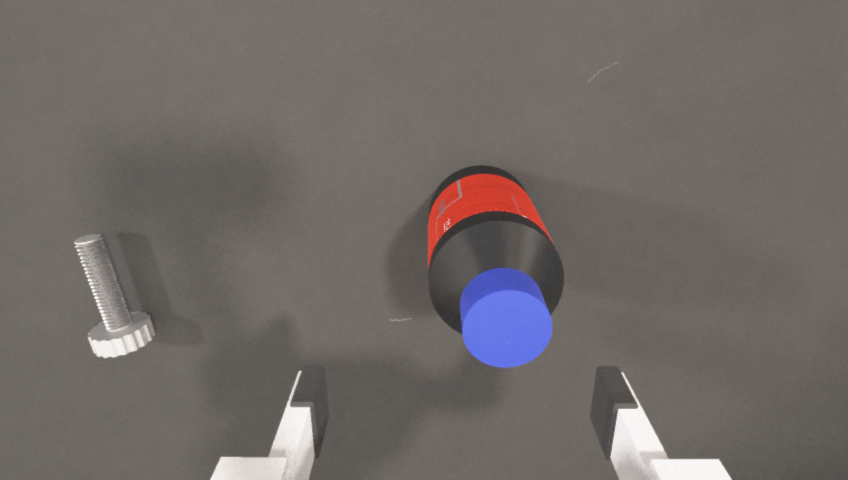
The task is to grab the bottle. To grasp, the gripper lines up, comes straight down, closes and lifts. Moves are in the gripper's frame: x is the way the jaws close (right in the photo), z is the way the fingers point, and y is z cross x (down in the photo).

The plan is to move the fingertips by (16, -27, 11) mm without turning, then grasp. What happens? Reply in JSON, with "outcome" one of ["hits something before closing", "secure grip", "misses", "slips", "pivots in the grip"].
{"outcome": "secure grip"}

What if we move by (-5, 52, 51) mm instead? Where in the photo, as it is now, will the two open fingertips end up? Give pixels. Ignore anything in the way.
(343, 414) and (537, 415)

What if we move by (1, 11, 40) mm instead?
(347, 350) and (565, 351)

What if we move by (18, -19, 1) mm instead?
(380, 341) and (656, 342)
